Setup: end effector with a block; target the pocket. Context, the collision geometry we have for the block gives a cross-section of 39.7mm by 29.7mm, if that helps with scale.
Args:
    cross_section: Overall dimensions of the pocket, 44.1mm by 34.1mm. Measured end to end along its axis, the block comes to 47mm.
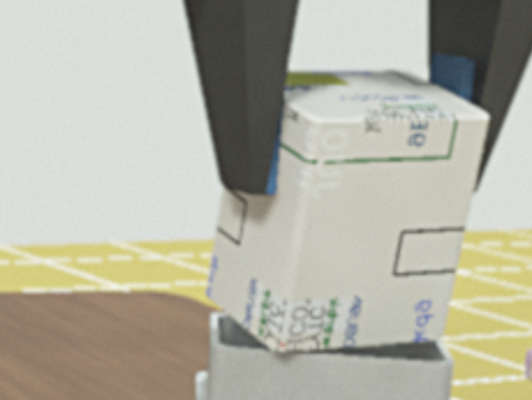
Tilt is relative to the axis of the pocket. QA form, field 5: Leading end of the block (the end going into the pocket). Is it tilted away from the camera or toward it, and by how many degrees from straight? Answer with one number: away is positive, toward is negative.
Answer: 11°
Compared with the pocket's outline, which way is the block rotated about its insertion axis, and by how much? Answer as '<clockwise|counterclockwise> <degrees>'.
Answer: counterclockwise 30
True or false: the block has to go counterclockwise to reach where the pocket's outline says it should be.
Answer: False.
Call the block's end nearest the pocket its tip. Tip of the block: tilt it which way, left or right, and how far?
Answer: 5° to the right
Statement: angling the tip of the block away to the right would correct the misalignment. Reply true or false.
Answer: true
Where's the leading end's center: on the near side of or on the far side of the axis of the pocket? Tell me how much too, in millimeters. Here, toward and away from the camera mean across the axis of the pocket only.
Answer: Can't tell exactly from this view: somewhere between 2 mm to the near side and 9 mm to the far side. I'd look again from closer, or from another side.
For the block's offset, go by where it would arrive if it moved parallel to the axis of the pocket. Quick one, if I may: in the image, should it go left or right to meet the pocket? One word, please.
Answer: right
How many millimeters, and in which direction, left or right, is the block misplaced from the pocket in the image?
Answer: 1 mm, left
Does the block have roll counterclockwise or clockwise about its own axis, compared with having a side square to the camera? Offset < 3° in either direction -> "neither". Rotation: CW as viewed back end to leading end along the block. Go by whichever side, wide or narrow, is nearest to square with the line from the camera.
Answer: counterclockwise
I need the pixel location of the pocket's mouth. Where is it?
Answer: [328, 337]
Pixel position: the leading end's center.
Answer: [322, 318]
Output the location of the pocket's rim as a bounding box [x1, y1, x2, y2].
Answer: [217, 313, 448, 363]
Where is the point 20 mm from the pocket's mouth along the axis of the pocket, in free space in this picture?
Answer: [336, 238]
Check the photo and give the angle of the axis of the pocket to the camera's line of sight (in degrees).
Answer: 79°
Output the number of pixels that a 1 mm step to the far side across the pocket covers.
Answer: 1.0
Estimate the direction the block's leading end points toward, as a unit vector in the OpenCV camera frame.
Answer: [-0.12, 0.91, 0.39]
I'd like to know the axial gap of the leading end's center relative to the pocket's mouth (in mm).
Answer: 4 mm
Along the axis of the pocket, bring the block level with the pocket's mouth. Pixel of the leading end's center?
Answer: [321, 336]
